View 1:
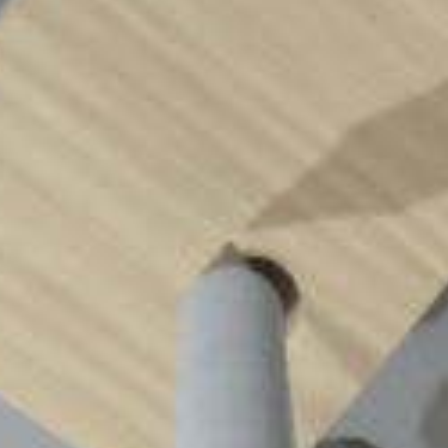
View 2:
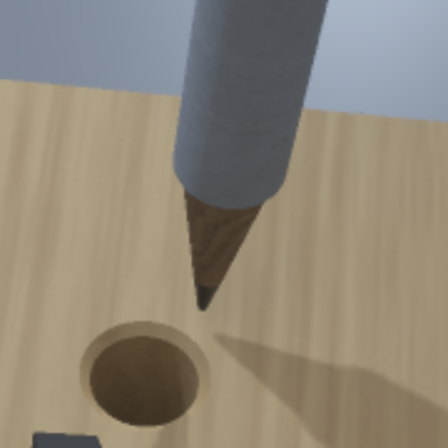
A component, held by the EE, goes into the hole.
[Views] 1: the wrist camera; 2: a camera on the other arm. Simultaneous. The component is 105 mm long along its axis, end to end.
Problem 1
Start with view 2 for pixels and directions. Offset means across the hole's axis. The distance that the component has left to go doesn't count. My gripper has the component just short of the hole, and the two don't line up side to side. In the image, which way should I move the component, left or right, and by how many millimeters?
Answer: Left, 4.8 mm

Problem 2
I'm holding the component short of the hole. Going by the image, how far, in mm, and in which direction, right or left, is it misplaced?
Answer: 4.8 mm, right

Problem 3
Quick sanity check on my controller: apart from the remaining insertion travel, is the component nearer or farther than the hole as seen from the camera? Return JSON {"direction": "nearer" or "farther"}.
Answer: {"direction": "farther"}

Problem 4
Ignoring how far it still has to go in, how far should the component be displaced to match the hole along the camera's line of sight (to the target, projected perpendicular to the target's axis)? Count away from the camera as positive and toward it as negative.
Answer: -6.6 mm

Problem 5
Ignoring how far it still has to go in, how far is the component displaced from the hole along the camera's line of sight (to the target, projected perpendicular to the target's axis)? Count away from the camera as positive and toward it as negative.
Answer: +6.6 mm

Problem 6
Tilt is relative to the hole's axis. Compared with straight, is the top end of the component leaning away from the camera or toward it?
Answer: Toward

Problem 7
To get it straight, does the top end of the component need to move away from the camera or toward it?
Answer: Away
